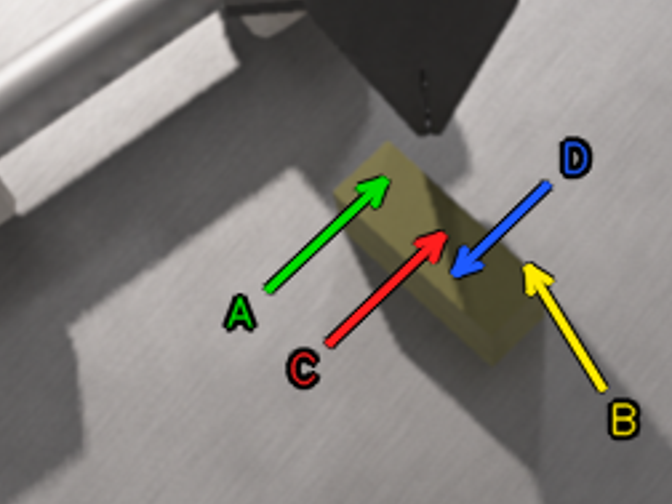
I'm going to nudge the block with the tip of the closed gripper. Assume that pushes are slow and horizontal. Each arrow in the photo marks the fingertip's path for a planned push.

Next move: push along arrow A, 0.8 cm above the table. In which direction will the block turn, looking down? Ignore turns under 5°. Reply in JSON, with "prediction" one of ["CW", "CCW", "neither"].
{"prediction": "CW"}
